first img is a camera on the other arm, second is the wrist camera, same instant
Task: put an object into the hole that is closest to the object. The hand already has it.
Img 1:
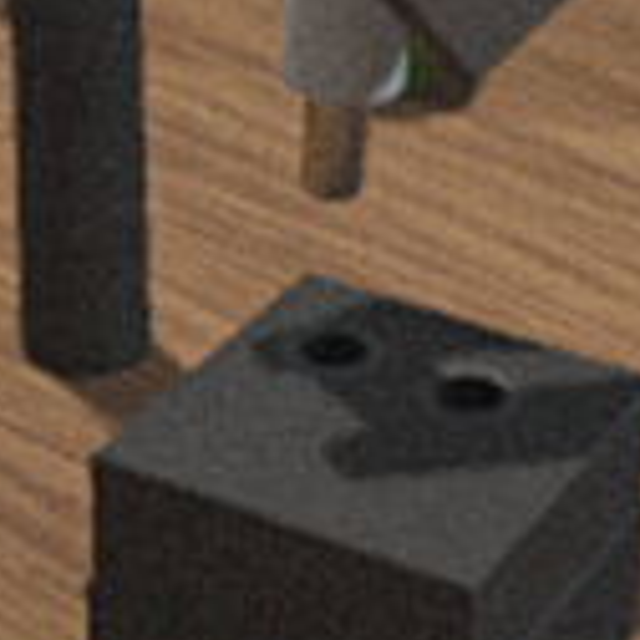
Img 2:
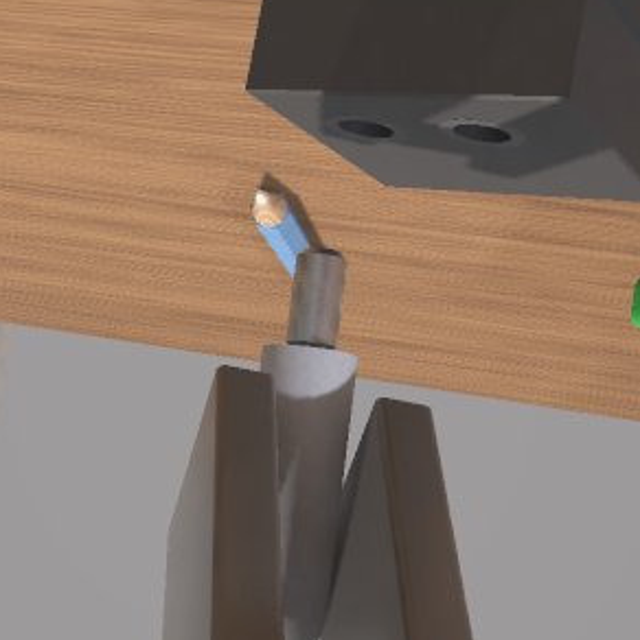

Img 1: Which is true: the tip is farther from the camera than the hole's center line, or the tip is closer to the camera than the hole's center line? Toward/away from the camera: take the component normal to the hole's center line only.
farther
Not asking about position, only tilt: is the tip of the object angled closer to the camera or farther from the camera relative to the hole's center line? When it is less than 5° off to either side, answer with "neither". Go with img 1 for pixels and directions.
neither
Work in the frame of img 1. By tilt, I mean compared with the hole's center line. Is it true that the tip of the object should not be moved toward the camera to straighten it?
No
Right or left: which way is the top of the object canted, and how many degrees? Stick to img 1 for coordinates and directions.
Right, 2 degrees
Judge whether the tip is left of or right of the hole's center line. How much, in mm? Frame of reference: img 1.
1 mm left
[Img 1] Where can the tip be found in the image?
(331, 192)
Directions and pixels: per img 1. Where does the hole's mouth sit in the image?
(332, 349)
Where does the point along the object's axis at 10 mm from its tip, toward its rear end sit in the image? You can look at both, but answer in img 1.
(340, 85)
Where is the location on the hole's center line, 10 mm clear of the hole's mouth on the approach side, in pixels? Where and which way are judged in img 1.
(336, 248)
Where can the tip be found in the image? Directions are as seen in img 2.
(323, 251)
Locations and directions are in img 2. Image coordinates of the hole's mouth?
(366, 128)
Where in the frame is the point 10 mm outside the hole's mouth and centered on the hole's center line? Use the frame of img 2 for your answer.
(349, 218)
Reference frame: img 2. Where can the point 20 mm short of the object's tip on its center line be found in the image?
(299, 436)
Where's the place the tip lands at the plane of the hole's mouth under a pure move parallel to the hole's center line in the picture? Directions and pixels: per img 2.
(347, 123)
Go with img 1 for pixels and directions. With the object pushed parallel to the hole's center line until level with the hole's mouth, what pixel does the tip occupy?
(326, 336)
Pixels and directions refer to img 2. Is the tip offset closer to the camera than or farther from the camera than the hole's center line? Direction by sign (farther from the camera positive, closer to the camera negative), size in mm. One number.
-1
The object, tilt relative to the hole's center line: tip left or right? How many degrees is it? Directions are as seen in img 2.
3° left
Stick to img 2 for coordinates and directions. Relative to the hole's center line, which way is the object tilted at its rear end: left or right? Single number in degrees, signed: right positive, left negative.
3
